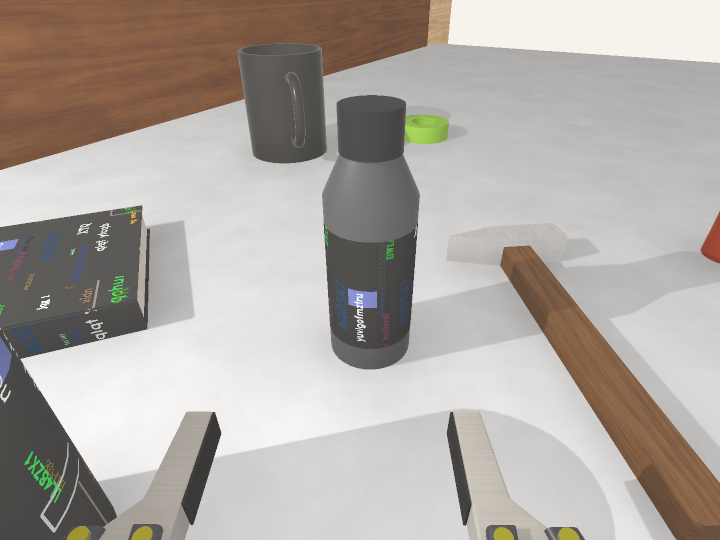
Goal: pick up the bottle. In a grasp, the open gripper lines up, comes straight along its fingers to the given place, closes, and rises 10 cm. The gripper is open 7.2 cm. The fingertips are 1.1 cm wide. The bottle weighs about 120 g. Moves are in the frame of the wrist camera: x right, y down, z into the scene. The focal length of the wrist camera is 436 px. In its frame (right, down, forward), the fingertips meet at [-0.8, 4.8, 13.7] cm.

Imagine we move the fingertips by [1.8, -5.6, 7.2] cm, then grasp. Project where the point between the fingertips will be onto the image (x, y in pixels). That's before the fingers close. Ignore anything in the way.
[379, 252]

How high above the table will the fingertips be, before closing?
6.2 cm

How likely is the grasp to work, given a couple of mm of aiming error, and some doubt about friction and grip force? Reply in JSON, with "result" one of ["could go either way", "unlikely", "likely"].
{"result": "could go either way"}
